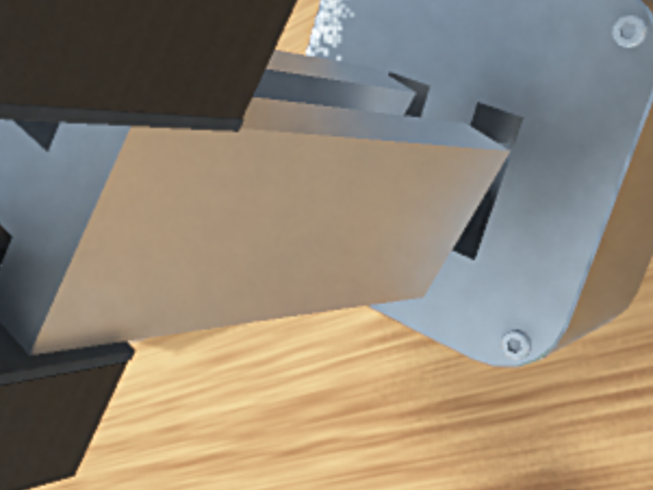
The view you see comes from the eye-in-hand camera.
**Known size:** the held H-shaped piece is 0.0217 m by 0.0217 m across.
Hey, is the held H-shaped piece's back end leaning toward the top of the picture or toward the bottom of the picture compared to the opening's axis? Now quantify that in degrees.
Up, 5°
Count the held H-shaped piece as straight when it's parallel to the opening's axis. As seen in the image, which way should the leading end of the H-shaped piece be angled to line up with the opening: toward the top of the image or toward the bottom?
top
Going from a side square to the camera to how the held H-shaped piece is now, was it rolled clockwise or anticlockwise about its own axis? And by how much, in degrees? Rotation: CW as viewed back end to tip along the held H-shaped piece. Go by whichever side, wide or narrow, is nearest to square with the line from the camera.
Clockwise, 30°
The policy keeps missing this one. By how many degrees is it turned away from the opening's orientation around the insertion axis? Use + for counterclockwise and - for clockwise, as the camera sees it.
-11°
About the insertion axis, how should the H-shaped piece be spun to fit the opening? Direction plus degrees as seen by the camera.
CCW 11°
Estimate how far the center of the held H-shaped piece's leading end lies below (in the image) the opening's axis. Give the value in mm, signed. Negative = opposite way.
2
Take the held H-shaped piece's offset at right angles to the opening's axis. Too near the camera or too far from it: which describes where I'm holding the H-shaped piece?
Too near the camera.
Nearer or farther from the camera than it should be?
nearer
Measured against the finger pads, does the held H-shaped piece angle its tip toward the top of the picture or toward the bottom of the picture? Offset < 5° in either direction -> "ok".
ok
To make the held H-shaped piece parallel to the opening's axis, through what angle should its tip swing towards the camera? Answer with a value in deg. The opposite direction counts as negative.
-1
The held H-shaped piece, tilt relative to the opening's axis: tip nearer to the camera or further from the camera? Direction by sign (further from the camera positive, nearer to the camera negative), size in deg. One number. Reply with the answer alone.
-1
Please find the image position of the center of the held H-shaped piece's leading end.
(399, 180)
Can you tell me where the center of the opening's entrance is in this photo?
(431, 164)
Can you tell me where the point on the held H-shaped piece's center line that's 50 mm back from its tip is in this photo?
(132, 173)
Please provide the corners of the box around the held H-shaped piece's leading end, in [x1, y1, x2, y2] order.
[305, 76, 509, 286]
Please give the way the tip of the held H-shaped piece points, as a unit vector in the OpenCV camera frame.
[0.67, 0.02, 0.75]
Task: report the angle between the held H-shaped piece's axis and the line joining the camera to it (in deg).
29°
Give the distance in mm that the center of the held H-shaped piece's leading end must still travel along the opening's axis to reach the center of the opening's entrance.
21 mm
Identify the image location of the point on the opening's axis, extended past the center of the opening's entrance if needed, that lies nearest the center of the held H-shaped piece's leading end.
(361, 172)
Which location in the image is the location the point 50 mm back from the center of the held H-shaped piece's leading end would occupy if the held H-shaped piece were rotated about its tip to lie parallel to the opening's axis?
(145, 215)
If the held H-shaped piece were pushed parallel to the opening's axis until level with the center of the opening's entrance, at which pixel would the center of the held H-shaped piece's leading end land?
(467, 171)
